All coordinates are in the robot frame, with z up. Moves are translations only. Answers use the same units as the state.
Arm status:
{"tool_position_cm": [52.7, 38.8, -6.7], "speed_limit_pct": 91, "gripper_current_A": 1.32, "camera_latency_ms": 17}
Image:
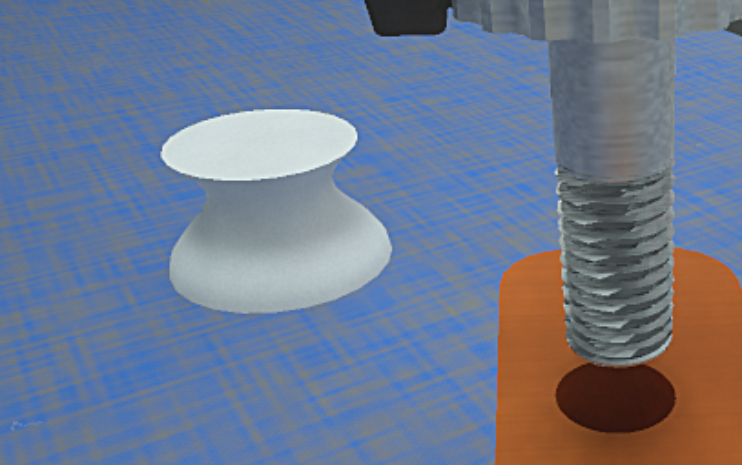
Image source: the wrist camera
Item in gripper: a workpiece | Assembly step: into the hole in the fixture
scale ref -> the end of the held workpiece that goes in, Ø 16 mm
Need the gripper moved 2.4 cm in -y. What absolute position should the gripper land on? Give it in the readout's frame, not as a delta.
[52.7, 36.4, -6.7]

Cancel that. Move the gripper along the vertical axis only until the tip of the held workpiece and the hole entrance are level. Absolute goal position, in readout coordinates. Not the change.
[52.7, 38.8, -7.1]

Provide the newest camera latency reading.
17 ms
